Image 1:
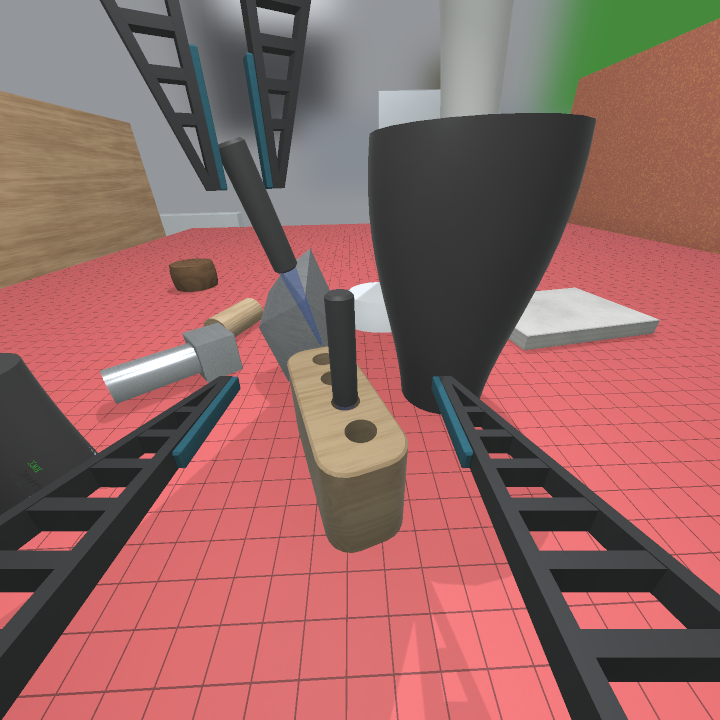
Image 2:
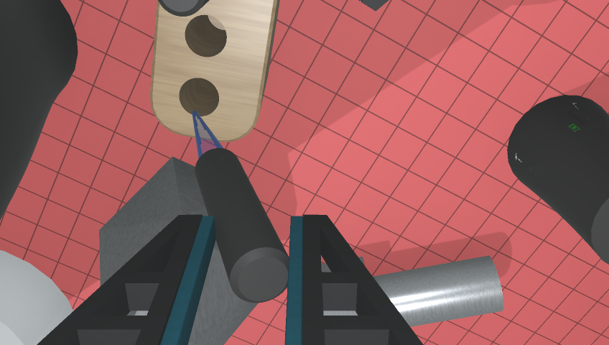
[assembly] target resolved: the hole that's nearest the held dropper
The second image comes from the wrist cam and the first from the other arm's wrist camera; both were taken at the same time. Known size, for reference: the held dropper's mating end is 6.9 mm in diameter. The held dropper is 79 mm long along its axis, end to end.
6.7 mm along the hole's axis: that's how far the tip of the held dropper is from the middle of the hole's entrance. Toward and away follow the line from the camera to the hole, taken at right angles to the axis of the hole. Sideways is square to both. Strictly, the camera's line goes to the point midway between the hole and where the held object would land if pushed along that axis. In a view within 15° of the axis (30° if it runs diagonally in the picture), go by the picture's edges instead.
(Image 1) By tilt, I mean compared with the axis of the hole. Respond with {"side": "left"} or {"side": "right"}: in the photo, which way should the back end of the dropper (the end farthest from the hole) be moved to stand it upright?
{"side": "right"}

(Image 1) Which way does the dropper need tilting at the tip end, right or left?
Left

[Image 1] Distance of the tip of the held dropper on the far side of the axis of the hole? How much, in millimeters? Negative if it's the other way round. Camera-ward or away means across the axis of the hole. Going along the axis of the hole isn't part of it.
2.1

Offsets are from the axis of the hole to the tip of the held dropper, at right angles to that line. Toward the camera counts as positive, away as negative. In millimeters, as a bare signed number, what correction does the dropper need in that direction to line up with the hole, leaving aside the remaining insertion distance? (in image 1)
2.1

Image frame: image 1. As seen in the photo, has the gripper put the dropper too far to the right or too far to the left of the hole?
It has put it too far to the left.

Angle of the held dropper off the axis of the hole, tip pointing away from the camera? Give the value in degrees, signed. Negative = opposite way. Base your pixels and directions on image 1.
7

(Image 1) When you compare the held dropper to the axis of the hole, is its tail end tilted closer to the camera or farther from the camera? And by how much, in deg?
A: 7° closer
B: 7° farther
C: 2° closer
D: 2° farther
A

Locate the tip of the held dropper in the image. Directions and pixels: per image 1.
(321, 343)

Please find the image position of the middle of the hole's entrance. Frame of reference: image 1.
(324, 358)

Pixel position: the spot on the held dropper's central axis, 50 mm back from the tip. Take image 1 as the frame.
(271, 235)

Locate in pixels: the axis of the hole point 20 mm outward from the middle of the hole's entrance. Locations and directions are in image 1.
(320, 318)

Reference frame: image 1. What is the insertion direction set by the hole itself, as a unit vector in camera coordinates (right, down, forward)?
[0.02, 0.87, 0.50]

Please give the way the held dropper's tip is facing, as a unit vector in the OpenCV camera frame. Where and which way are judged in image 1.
[0.27, 0.75, 0.61]

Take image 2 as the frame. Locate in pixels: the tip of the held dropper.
(194, 113)

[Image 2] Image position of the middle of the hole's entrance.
(199, 97)

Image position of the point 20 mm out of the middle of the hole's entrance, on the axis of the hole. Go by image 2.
(184, 122)

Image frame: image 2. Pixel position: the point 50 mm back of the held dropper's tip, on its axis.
(228, 194)

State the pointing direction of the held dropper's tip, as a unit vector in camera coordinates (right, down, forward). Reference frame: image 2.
[-0.29, -0.39, 0.87]

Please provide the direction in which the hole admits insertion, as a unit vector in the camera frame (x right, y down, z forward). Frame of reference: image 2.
[0.00, -0.42, 0.91]

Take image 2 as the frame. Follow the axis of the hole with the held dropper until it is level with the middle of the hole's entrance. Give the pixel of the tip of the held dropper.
(199, 105)

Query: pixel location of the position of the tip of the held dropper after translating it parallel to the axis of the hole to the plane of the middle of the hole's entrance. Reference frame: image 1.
(322, 356)
